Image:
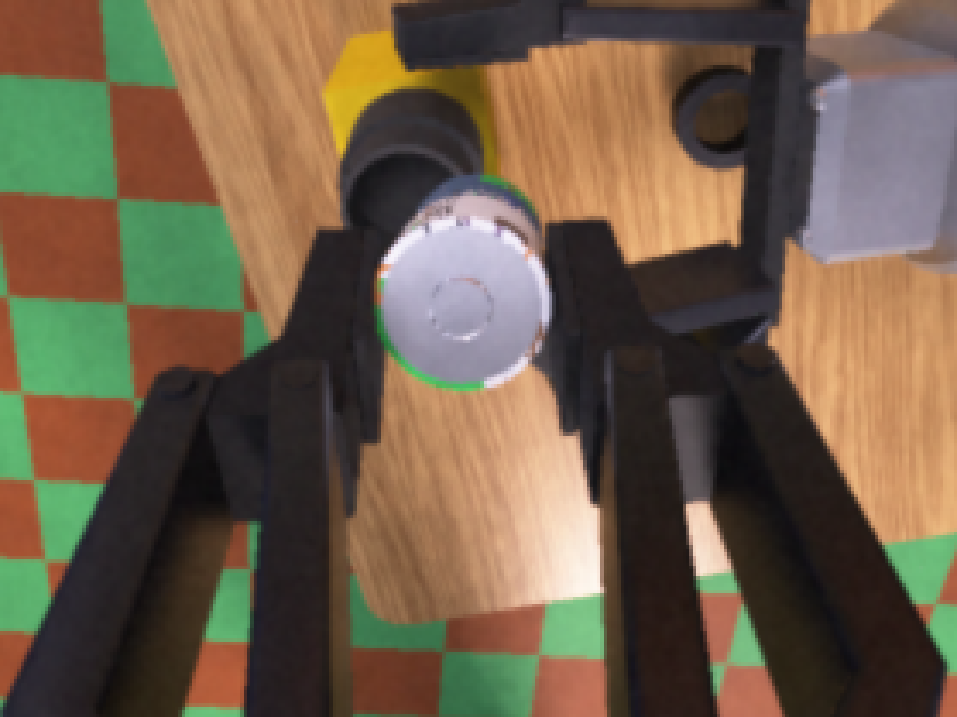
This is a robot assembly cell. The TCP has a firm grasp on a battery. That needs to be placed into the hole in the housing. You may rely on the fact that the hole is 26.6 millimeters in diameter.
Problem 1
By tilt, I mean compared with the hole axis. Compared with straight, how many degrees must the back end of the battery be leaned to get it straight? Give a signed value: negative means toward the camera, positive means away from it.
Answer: +15°

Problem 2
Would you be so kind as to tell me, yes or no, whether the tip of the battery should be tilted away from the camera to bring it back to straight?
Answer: No

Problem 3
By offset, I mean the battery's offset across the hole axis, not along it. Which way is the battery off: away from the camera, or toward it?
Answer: toward

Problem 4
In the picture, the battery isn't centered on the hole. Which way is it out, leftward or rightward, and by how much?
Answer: Rightward, 15.1 mm

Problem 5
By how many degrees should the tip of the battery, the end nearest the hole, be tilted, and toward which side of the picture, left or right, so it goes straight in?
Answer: 4° to the left
